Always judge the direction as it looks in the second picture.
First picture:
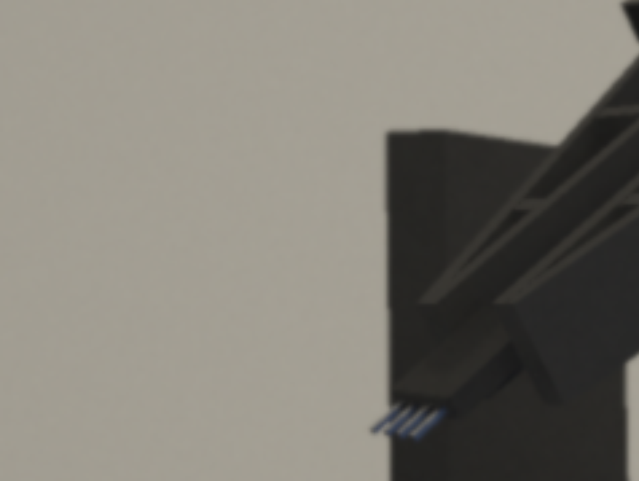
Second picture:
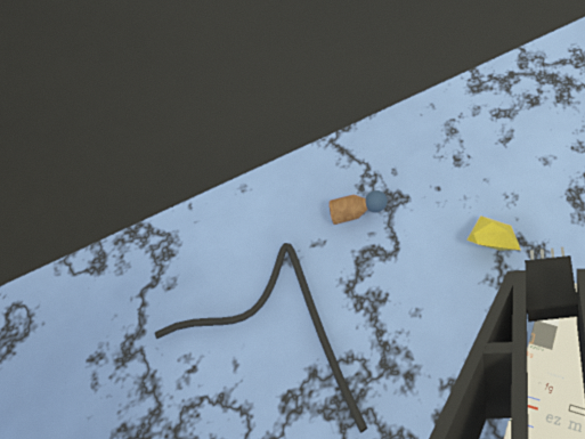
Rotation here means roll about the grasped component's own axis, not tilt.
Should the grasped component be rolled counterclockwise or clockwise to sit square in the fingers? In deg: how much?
Clockwise, 4°
